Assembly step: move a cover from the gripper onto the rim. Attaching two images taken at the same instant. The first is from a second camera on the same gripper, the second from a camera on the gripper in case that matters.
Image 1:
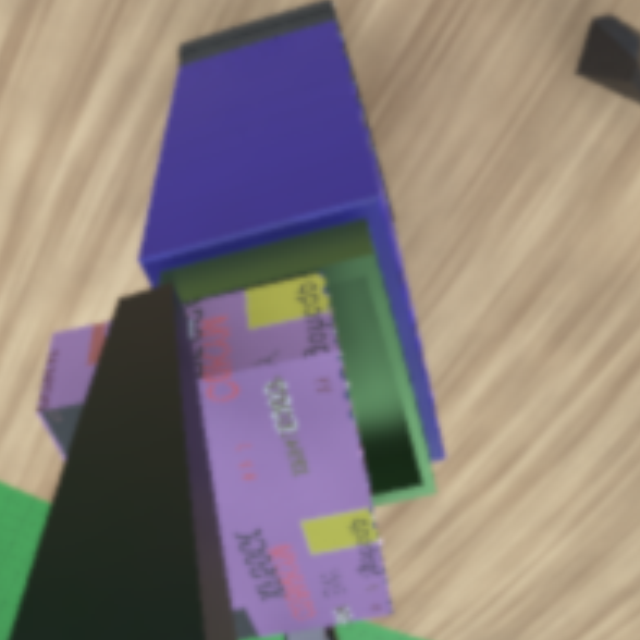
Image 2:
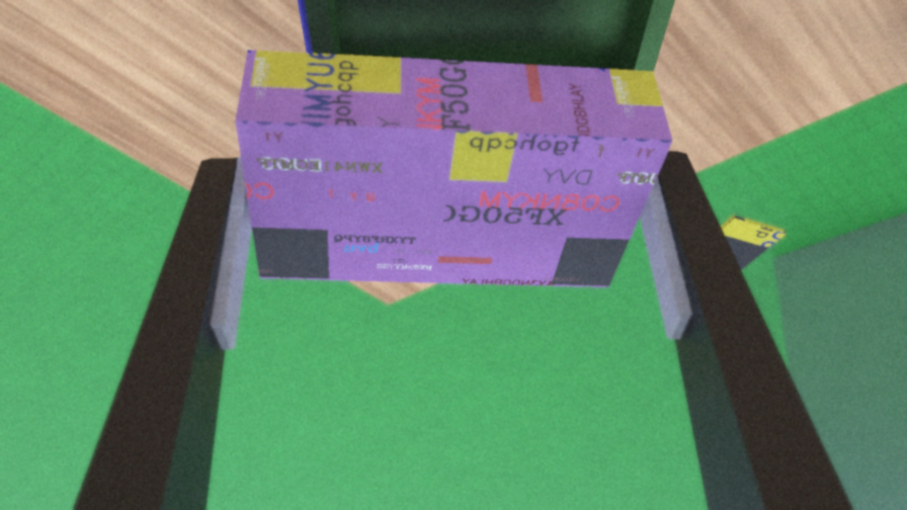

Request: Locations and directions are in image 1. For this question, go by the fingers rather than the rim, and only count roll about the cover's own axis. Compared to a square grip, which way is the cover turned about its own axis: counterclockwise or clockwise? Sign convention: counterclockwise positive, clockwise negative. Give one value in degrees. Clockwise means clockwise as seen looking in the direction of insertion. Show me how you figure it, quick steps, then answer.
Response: Across its leading end, its midline runs from [126, 475] to [357, 430]
Square in the fingers, that would run from [129, 480] to [355, 424]
So it's rolled about 5° clockwise
So: -5

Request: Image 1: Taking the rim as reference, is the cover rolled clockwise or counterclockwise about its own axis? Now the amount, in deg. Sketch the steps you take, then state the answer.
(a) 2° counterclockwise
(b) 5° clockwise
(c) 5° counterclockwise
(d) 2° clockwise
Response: Across its leading end, its midline runs from [126, 475] to [357, 430]
Matched to the rim, that would run from [129, 480] to [355, 424]
So it's rolled about 5° clockwise
So: b

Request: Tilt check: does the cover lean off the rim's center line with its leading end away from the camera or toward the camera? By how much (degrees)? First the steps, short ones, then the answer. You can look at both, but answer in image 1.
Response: If it were straight, the cover would be seen about 49° from end-on
It's seen about 48° from end-on
Its back end leans 49 - 48 = 1° toward the camera, so its leading end points away from the camera
So: Away, 1°

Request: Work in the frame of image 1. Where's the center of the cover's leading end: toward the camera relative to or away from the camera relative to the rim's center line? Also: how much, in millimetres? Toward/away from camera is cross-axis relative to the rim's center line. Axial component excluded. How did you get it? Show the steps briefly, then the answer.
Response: Image 1: leading end at [239, 454], rim at [313, 414]
Image 2: leading end at [444, 146], rim at [488, 47]
Let g be the gap along the axis, d the offset away from image 1's camera, and s the offset to the right in image 1
s ≈ -11.8 mm
In image 1 it looks 5.5 mm out along the axis: 0.73 g + 0.68 d + 0.04 s = 5.5
In image 2 it looks -8.6 mm across the axis (right is positive): 0.92 d + 0.38 s = -8.6
Solving: g = 12.3 mm, d = -4.5 mm
So: Toward, 4.5 mm

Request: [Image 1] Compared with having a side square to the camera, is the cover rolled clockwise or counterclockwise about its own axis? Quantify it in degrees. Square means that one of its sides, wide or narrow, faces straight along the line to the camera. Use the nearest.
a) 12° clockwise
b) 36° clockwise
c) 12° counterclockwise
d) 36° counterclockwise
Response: c

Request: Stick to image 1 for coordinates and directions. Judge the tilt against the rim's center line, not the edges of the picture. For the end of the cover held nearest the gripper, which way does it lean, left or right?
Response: right

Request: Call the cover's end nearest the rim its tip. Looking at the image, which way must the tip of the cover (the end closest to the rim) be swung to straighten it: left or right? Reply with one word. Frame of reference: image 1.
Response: right

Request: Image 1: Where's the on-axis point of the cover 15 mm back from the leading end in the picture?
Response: [243, 533]

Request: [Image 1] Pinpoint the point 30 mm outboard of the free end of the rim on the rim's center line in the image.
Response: [321, 565]

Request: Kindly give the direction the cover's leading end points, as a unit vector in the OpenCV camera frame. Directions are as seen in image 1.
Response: [-0.02, -0.58, 0.82]

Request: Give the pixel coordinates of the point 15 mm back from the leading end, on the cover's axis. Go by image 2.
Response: [447, 215]

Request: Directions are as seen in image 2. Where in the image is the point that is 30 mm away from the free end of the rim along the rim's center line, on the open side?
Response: [500, 191]

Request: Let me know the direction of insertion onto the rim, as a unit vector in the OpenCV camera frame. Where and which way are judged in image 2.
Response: [-0.04, -0.83, 0.55]

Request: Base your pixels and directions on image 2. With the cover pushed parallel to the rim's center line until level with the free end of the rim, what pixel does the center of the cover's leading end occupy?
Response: [442, 92]

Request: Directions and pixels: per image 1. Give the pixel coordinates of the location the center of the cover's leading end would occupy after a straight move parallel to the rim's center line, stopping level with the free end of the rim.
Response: [241, 397]

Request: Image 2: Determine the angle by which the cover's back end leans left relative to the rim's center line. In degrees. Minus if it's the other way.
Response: 0
